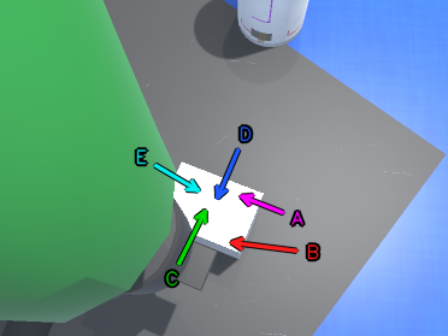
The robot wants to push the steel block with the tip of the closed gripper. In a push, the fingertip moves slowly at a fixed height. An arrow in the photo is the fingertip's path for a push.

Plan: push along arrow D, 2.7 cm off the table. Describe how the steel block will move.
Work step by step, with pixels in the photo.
The push goes from (238, 150) to (217, 197).
In the photo, it goes mostly down.
The center of mass is at (211, 213).
The push's line passes through the center of mass.
Pushing down, through the center of mass, slides it with almost no turn.
Answer: It slides along with almost no turn.
